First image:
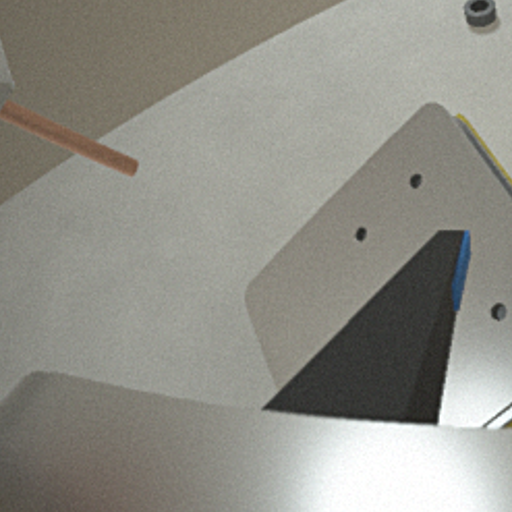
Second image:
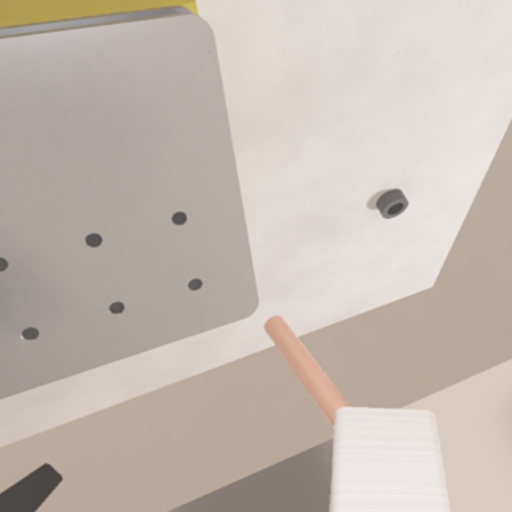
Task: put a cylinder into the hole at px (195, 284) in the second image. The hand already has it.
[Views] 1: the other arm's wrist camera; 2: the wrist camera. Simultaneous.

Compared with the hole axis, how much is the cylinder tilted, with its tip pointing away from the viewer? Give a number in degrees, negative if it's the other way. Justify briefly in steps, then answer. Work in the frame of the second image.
Tip at (273, 324)
20 mm back along its center line: (312, 376)
If it were straight, that would be at (308, 378)
The difference has a component of 0.3 px toward the viewer
At about 3.4 px/mm, that's 0.3 / 3.4 = 0.1 mm
Its back end leans asin(0.1 / 20) = 0° that way
=> 0

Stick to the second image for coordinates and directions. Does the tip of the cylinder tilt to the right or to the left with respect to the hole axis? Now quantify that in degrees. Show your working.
Tip at (273, 324)
20 mm back along its center line: (312, 376)
If it were straight, that would be at (308, 378)
The difference has a component of 4.2 px to the right
At about 5.0 px/mm, that's 4.2 / 5.0 = 0.8 mm
Its back end leans asin(0.8 / 20) = 2° that way, so its tip points to the left
=> 2° left

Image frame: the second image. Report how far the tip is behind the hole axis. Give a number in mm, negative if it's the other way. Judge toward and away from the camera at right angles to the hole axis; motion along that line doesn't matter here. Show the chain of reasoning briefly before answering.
The second image: tip at (273, 324), hole at (195, 284)
The first image: tip at (134, 168), hole at (415, 180)
Let g be the gap along the axis, d the offset away from the second image's camera, and s the offset to the right in the second image
s ≈ 13.4 mm
In the second image it looks 15.6 mm out along the axis: 0.56 g + 0.83 d - 0.04 s = 15.6
In the first image it looks 68.8 mm out along the axis: 0.66 g - 0.14 d + 0.74 s = 68.8
Solving: g = 81.7 mm, d = -35.7 mm
=> -35.7
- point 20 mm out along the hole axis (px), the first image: (377, 160)
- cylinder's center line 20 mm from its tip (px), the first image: (71, 140)
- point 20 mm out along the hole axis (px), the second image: (210, 314)
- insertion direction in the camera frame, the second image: [-0.47, -0.49, 0.74]
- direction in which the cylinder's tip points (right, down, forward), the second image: [-0.50, -0.47, 0.73]
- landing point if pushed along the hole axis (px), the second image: (185, 186)
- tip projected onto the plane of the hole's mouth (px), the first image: (336, 244)
